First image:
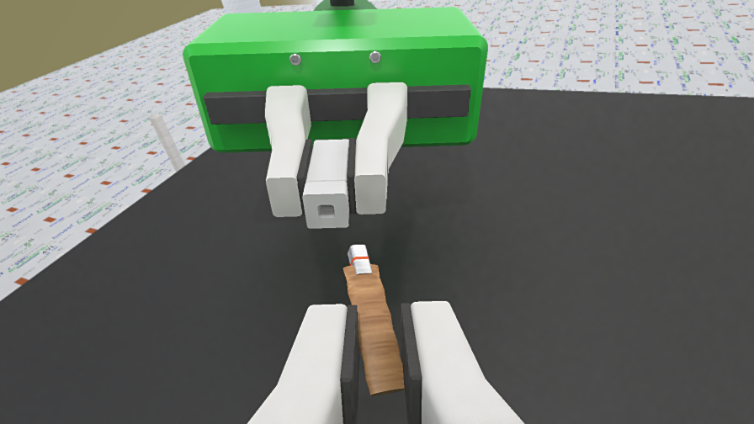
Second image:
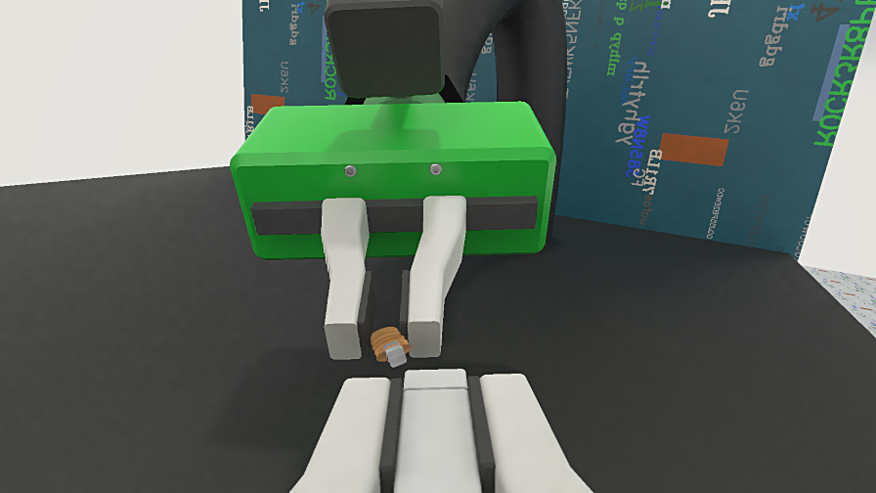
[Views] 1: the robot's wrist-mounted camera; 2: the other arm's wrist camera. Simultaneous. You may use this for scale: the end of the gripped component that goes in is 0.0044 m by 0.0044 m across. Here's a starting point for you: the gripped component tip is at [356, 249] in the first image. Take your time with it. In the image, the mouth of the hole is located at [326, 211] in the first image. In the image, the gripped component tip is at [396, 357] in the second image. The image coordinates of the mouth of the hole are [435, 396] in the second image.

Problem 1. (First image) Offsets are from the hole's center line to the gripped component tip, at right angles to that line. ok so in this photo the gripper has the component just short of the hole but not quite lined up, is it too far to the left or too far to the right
too far to the right

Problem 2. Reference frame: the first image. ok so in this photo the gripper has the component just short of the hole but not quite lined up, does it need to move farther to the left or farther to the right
farther to the left

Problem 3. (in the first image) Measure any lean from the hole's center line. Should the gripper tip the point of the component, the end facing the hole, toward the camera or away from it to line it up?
Away from it

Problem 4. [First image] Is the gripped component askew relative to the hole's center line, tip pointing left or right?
left

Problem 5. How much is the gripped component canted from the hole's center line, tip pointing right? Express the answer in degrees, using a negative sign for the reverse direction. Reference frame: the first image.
-13.6

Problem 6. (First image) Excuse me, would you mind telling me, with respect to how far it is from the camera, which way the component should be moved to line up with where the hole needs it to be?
Farther from the camera

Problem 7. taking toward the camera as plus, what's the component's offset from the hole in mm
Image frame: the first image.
+1.2 mm

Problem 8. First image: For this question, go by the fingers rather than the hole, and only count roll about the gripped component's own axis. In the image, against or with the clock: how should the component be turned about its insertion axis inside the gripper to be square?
against the clock

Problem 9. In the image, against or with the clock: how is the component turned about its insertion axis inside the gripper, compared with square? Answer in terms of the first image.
with the clock

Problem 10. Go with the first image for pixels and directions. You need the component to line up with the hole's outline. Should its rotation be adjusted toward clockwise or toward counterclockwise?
It should be adjusted toward counterclockwise.

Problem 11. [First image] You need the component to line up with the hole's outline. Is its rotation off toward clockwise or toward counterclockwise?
It's off toward clockwise.
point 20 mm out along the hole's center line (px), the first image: [320, 257]
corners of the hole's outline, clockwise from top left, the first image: [317, 205], [333, 204], [335, 217], [318, 218]
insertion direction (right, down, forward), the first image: [-0.02, -0.61, 0.80]
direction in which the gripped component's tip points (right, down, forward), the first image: [-0.22, -0.79, 0.58]
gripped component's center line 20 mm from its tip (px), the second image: [388, 342]
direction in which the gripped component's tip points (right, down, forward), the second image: [0.21, -0.01, -0.98]
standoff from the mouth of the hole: 17.3 mm
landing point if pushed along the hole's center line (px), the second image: [391, 397]
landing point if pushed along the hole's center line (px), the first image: [357, 210]

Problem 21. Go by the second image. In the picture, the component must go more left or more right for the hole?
More right

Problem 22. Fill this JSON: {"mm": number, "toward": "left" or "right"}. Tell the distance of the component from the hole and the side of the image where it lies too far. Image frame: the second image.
{"mm": 9.5, "toward": "left"}
